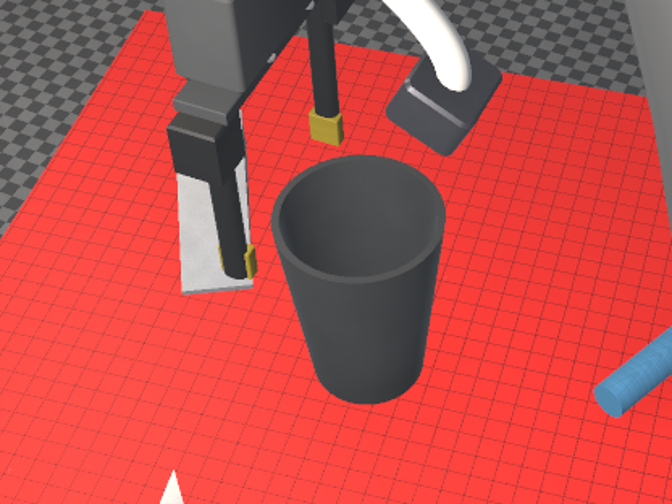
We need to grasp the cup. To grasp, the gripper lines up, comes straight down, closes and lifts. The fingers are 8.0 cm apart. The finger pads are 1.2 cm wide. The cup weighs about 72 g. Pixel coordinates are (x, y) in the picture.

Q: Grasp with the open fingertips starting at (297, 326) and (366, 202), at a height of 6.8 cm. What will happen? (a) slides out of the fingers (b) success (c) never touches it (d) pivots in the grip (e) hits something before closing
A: b
